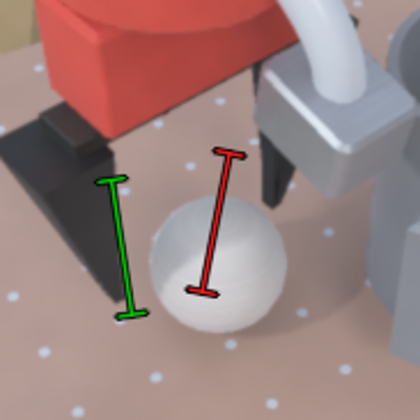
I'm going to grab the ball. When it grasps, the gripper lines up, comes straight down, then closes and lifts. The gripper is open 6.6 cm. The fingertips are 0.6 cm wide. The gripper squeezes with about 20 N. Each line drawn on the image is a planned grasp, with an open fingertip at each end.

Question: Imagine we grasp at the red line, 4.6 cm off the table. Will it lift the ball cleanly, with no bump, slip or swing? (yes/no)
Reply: no
